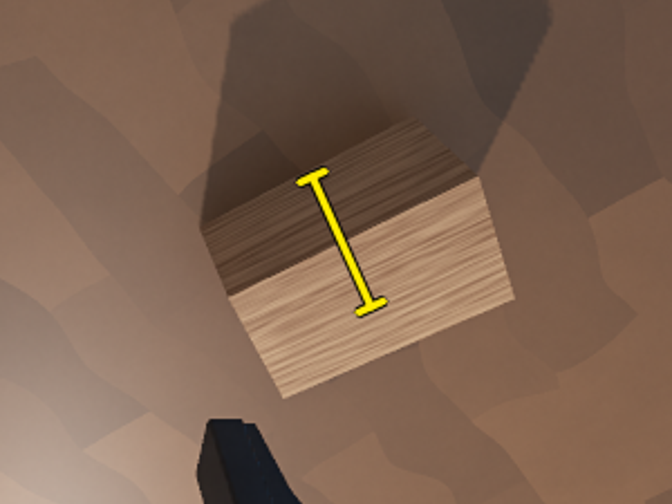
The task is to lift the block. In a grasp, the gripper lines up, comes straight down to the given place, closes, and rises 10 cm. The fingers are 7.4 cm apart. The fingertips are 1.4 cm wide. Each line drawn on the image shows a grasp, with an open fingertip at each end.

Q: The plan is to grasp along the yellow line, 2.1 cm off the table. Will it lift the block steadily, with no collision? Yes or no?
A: Yes
